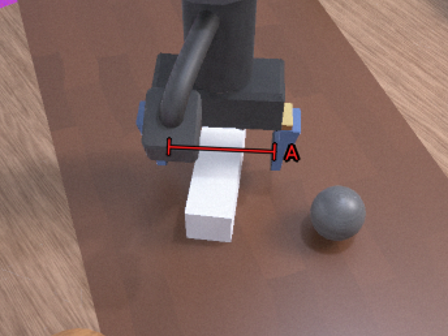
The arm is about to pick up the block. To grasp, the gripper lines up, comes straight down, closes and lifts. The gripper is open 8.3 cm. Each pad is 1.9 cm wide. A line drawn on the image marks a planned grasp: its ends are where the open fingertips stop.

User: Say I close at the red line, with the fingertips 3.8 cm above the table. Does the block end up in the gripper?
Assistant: No.
